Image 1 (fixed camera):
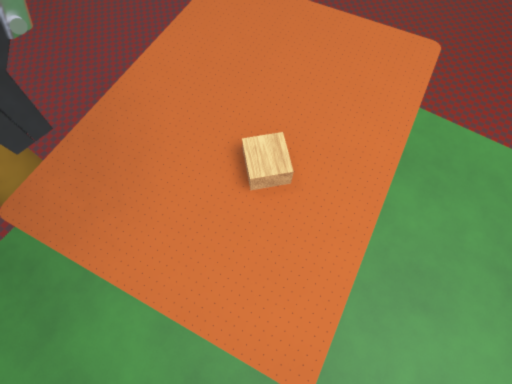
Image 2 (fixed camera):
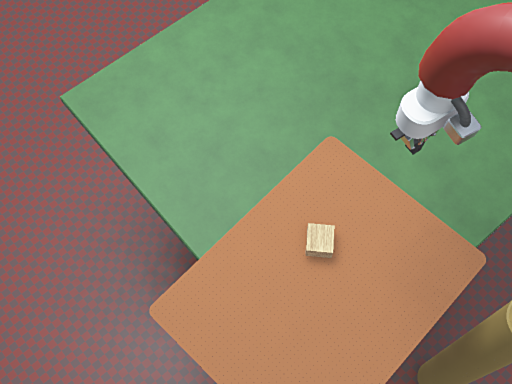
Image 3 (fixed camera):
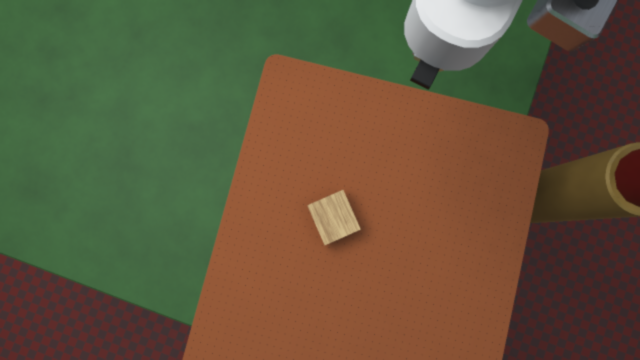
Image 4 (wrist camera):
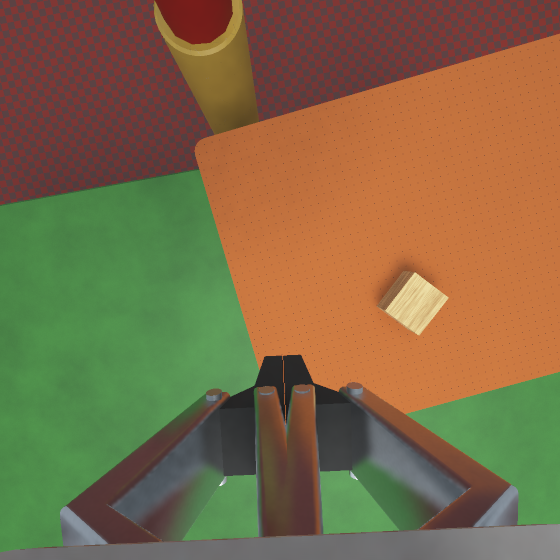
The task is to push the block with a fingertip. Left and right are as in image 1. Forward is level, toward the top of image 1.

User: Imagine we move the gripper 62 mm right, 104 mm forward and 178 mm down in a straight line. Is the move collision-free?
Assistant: Yes
